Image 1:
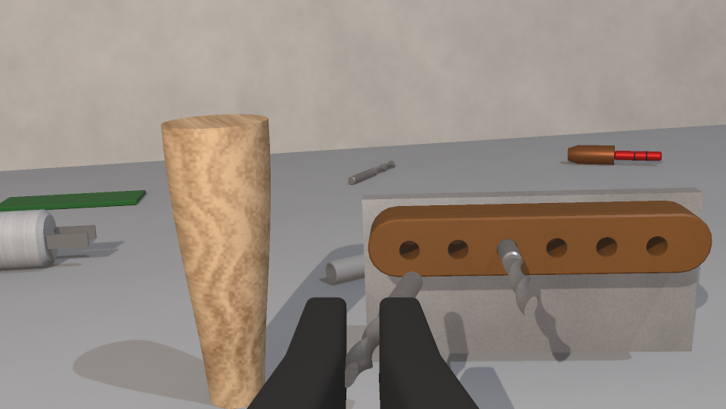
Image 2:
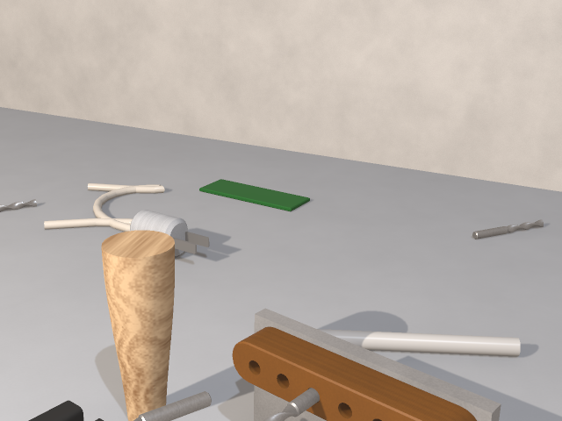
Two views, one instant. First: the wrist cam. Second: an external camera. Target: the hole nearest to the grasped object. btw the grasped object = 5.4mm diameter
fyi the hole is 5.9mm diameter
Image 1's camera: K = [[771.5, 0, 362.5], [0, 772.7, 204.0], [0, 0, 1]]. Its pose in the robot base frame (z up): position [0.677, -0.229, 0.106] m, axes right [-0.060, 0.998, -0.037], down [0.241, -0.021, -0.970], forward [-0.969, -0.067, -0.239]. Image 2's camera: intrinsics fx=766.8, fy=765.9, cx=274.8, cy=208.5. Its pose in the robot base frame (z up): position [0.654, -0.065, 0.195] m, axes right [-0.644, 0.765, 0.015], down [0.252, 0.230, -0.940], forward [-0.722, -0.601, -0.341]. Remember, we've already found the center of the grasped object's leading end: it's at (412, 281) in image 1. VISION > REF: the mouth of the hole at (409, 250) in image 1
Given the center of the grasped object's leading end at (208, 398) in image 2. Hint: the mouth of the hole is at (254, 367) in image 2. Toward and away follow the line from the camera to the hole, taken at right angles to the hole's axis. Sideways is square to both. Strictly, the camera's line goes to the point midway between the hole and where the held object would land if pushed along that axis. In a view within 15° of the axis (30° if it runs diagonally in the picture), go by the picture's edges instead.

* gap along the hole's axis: 26 mm
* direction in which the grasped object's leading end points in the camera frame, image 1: [0.25, -0.19, 0.95]
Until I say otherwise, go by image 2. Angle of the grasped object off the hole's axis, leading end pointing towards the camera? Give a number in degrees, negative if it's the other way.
6
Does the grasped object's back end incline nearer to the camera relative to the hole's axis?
no
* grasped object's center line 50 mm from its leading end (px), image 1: (363, 355)
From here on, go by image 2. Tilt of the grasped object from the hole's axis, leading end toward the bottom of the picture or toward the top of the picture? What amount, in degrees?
down, 10 degrees
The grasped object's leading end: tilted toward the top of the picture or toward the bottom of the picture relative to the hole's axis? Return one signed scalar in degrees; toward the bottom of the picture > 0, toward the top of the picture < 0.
10
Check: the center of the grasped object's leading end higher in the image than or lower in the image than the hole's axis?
lower
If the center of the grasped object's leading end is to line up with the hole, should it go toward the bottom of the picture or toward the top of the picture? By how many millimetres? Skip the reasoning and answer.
up, 1 mm
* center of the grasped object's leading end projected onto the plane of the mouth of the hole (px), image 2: (256, 368)
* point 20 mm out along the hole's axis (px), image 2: (217, 390)
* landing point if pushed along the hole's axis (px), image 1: (412, 251)
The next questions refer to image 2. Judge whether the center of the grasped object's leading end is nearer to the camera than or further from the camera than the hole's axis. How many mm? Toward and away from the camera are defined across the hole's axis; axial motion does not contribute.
nearer, 1 mm
